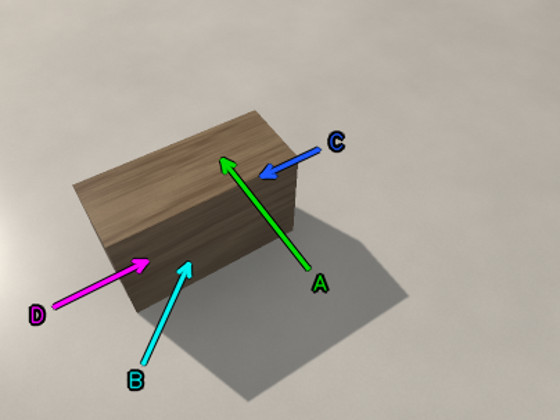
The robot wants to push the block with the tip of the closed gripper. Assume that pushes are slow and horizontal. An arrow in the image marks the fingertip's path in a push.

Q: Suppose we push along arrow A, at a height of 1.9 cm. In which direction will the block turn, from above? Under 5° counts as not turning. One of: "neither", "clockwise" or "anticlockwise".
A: anticlockwise
